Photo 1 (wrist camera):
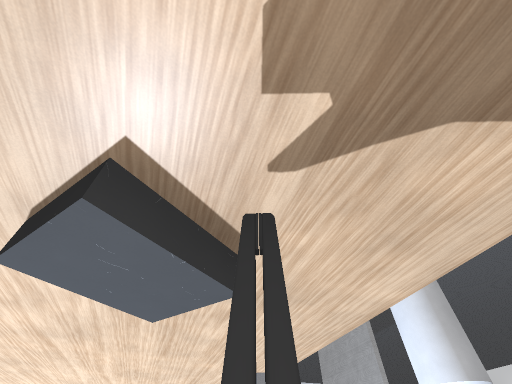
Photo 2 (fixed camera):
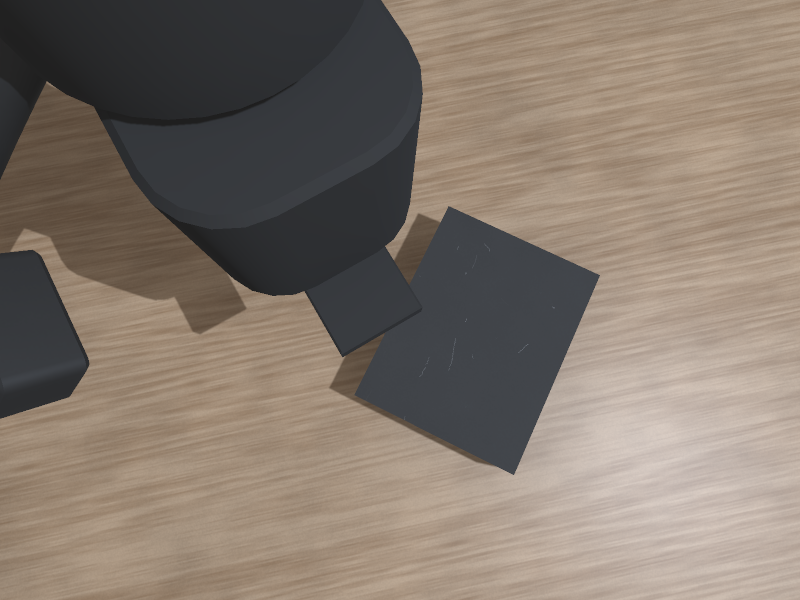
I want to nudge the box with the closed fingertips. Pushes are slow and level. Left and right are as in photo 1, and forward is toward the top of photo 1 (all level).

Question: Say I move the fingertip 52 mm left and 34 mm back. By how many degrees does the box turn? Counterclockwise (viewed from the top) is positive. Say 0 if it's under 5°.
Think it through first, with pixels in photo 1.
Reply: The push goes from [258, 215] to [152, 261].
In photo 1, it goes mostly left.
The center of mass is at [136, 259]. Projected to the push's height, it's at [130, 272].
The push's line passes through the center of mass.
Pushing left, through the center of mass, slides it with almost no turn.
Answer: 0

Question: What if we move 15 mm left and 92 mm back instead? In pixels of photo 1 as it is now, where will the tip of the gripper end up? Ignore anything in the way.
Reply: [234, 309]

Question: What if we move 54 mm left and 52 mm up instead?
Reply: [45, 372]

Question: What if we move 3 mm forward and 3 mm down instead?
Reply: [258, 205]

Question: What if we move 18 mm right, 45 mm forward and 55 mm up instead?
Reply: [419, 318]
